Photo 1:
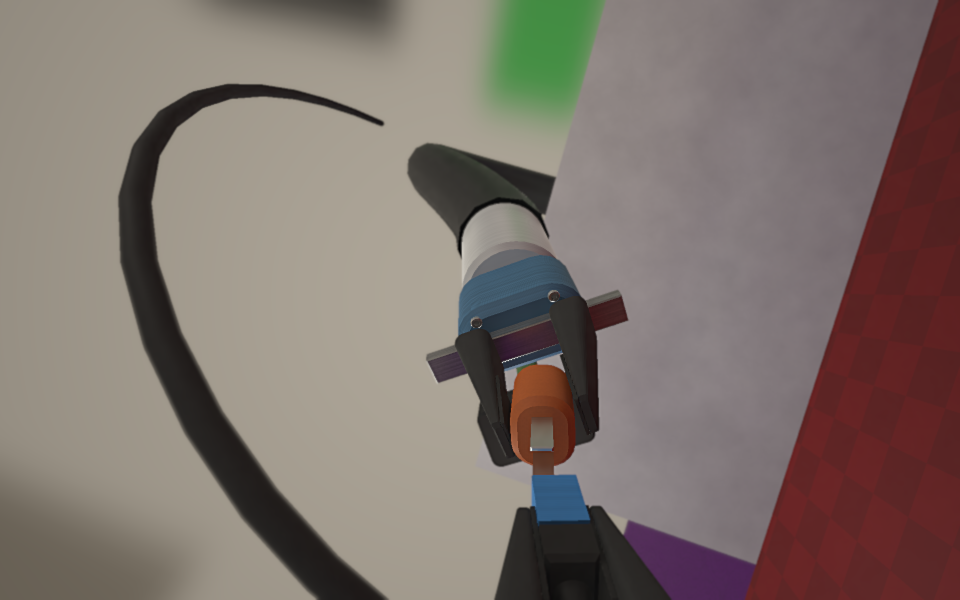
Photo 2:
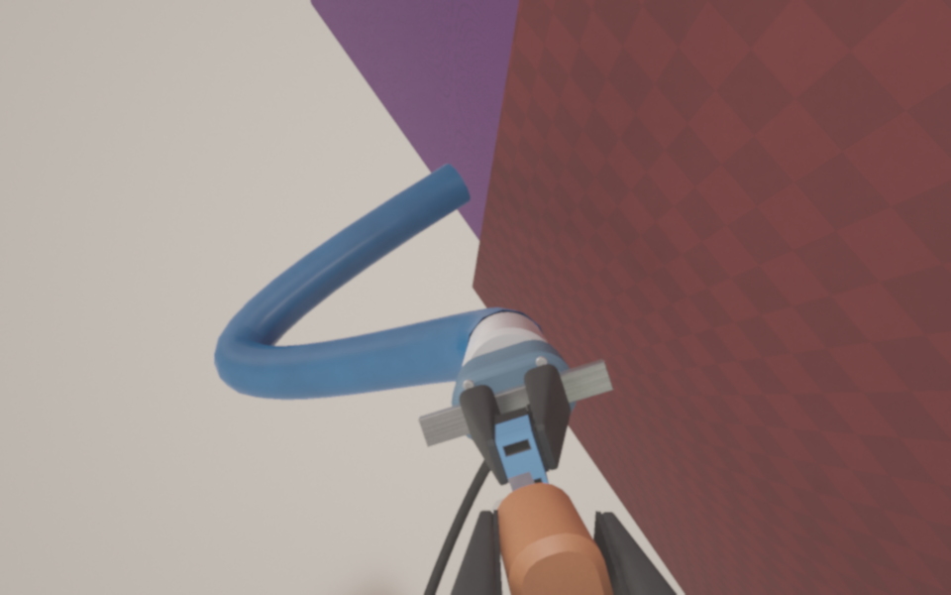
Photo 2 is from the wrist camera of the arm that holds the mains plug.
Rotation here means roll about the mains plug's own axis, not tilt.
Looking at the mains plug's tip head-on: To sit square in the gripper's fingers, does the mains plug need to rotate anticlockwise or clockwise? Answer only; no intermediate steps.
Anticlockwise
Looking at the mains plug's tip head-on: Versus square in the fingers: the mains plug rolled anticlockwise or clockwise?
Clockwise
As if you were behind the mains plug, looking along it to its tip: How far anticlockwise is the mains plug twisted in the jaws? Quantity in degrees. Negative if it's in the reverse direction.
16
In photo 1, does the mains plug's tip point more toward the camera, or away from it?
Toward
